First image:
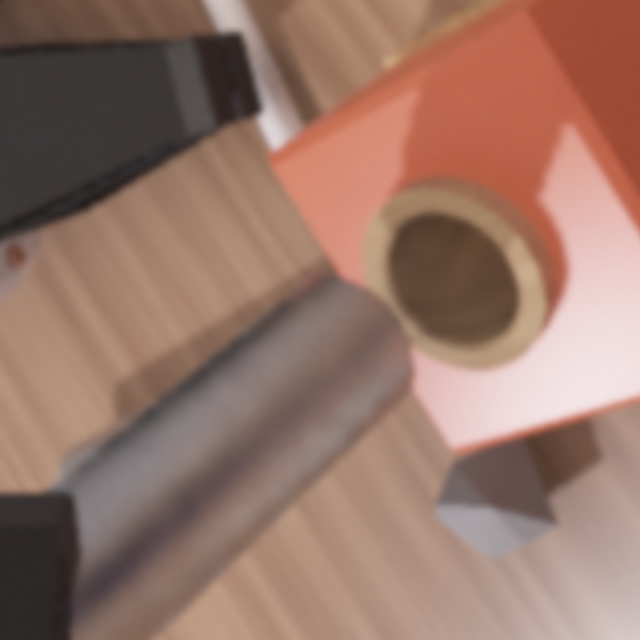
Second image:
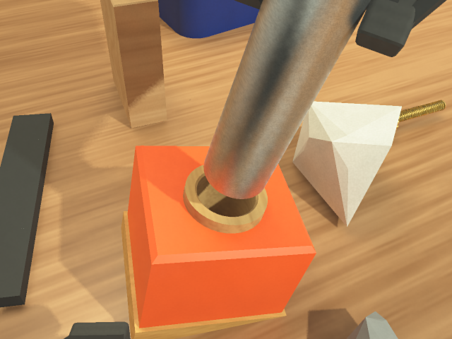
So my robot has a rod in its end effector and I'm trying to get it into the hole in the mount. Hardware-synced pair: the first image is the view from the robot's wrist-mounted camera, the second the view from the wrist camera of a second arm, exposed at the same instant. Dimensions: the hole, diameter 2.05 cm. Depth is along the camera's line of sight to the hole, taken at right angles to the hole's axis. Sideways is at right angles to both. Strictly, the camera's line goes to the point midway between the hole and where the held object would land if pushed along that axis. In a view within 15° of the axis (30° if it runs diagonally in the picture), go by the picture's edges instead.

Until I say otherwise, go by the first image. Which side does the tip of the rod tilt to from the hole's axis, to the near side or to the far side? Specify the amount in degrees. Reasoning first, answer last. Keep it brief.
Tip at (362, 331)
30 mm back along its center line: (203, 471)
If it were straight, that would be at (227, 465)
The difference has a component of 24.9 px to the far side
At about 5.2 px/mm, that's 24.9 / 5.2 = 4.8 mm
Its back end leans asin(4.8 / 30) = 9° that way, so its tip points to the near side
So: 9° to the near side

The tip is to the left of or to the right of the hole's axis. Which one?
left

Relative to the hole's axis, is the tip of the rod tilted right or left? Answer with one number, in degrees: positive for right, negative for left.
+3

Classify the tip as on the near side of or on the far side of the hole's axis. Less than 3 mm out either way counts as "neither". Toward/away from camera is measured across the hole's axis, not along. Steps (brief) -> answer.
The first image: tip at (362, 331), hole at (450, 282)
The second image: tip at (234, 174), hole at (226, 191)
Let g be the gap along the axis, d the offset away from the first image's camera, and s the offset to the right in the first image
s ≈ -3.7 mm
In the first image it looks 12.7 mm out along the axis: 0.67 g + 0.75 d + 0.01 s = 12.7
In the second image it looks 5.8 mm out along the axis: 0.71 g - 0.51 d + 0.48 s = 5.8
Solving: g = 13.9 mm, d = 4.5 mm
So: far side
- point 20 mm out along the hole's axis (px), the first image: (376, 358)
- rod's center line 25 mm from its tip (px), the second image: (259, 120)
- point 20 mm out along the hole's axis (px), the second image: (241, 147)
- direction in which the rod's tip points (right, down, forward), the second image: [-0.25, 0.59, 0.77]
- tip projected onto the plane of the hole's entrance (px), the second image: (224, 204)
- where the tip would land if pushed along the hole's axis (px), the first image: (413, 280)
